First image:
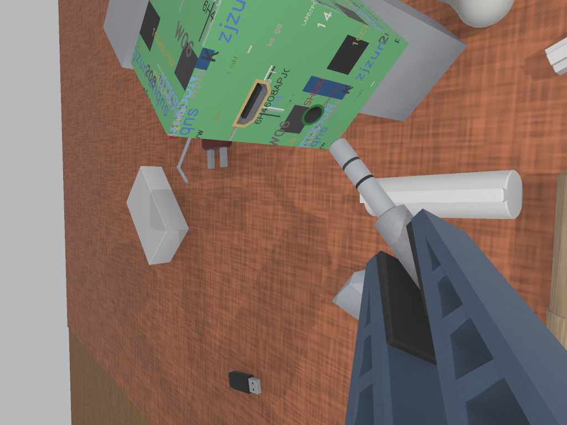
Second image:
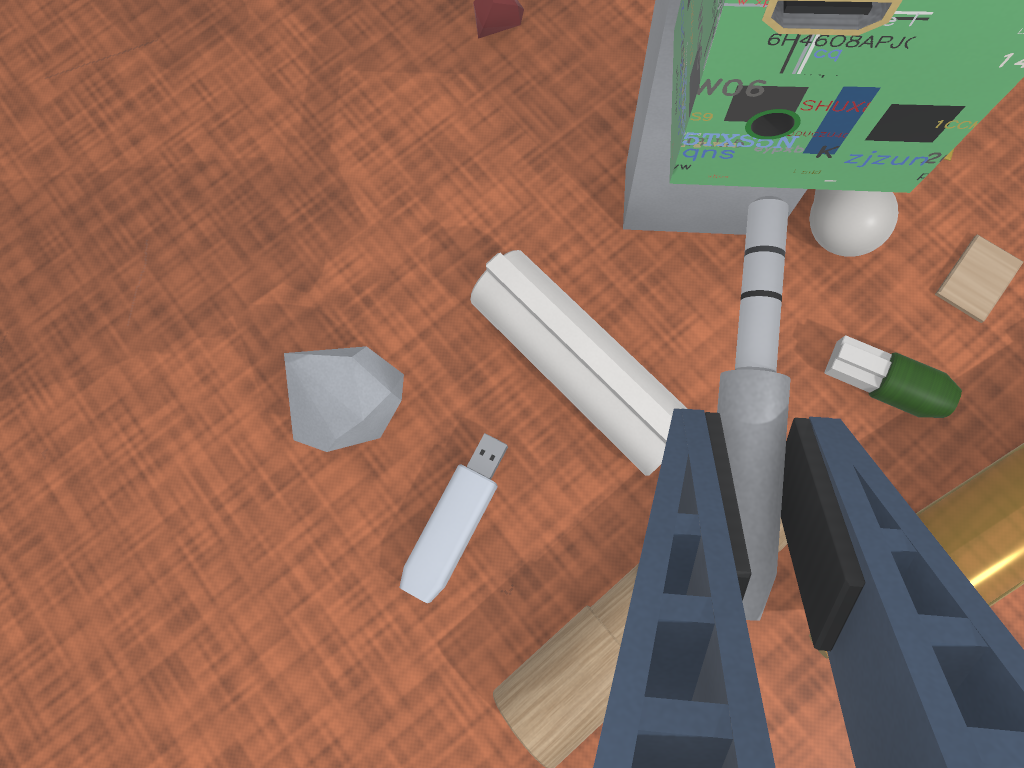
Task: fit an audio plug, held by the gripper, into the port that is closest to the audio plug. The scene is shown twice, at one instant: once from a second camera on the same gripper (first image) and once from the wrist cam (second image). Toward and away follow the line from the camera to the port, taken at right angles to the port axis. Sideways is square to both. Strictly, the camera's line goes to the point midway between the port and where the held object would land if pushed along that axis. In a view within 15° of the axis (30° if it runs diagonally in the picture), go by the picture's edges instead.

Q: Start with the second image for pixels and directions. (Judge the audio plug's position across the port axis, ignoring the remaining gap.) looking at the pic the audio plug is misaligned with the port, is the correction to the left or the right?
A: to the right
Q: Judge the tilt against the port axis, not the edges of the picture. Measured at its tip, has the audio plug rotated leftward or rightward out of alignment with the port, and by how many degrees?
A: Rightward, 4°
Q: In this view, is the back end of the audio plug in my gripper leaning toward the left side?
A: Yes
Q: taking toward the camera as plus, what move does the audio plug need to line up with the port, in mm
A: +0.9 mm
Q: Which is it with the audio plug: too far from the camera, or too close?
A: Too far from the camera, 0.9 mm.
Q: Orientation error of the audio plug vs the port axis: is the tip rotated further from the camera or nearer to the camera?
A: nearer
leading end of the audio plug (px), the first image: [335, 143]
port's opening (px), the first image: [313, 115]
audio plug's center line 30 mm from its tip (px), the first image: [389, 215]
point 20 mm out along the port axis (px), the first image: [344, 155]
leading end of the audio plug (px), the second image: [768, 201]
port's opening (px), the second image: [772, 124]
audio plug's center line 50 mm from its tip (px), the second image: [745, 502]
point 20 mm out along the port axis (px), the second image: [773, 233]
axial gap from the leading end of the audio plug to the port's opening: 13.8 mm
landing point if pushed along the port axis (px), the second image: [768, 128]
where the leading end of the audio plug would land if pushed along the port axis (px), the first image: [314, 116]
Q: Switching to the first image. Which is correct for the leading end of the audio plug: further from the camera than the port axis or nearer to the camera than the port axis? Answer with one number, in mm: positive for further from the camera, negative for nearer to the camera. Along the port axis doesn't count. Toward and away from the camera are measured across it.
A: 1.1
